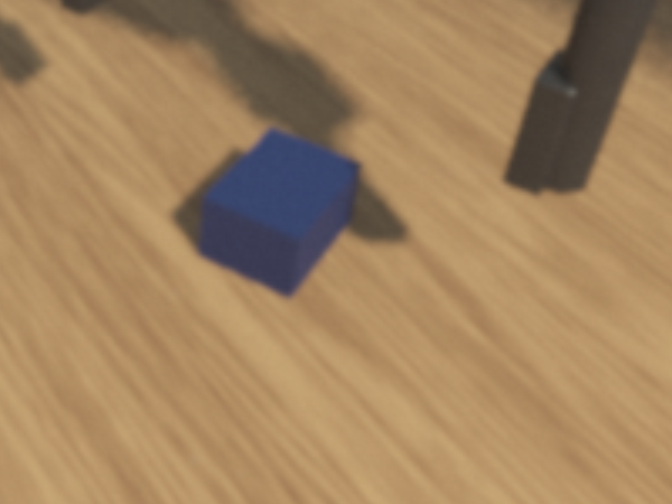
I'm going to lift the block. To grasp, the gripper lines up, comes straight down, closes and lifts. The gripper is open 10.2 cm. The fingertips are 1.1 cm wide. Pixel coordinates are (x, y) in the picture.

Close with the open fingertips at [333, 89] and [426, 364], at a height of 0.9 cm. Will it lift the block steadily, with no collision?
No.
